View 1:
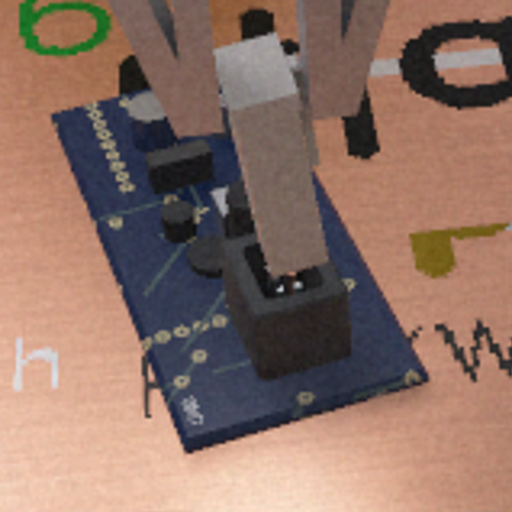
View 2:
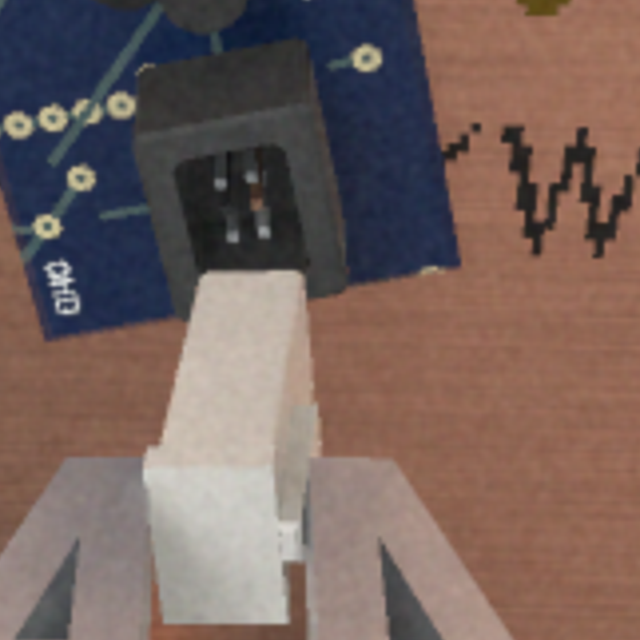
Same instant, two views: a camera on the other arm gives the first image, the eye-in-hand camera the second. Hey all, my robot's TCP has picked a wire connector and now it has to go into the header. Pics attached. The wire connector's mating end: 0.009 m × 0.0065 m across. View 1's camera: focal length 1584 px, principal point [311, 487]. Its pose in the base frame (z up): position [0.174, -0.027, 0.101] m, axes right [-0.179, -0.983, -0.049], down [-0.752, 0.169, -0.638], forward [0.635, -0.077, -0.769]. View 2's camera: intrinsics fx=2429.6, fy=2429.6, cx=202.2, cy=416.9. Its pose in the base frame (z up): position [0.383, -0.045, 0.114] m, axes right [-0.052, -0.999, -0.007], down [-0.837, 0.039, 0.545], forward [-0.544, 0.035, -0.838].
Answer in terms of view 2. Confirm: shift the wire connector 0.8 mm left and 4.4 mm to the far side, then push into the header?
No. That move goes the wrong way. Tilt the wire connector's back end 6.2° right, pivoting on its tip. Turn it 6.4° counterclockwise, as seen from its back end. Shift the wire connector 0.8 mm left and 4.4 mm to the near side. Then push it straight in.
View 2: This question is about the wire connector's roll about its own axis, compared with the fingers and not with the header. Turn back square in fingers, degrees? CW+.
+5.5°
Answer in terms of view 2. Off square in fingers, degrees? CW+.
-5.5°
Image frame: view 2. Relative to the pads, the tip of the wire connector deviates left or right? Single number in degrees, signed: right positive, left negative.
+6.0
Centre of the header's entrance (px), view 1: [282, 266]
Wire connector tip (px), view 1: [291, 245]
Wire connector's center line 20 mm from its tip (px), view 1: [258, 96]
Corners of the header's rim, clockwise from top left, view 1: [239, 247], [298, 231], [326, 285], [266, 302]
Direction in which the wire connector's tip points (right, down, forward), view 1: [0.16, 0.62, 0.77]
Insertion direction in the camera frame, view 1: [0.05, 0.64, 0.77]
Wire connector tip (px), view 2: [257, 332]
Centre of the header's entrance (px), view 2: [242, 219]
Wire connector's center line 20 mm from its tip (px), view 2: [222, 515]
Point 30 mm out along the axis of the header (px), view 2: [245, 487]
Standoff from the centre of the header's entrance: 6.8 mm
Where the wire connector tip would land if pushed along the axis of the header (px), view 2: [256, 278]
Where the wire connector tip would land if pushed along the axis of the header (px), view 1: [295, 291]
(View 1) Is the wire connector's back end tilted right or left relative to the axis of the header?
Left
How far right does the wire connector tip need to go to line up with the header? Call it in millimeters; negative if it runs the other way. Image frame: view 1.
-1.2
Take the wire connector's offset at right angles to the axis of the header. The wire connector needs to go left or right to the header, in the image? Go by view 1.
Left
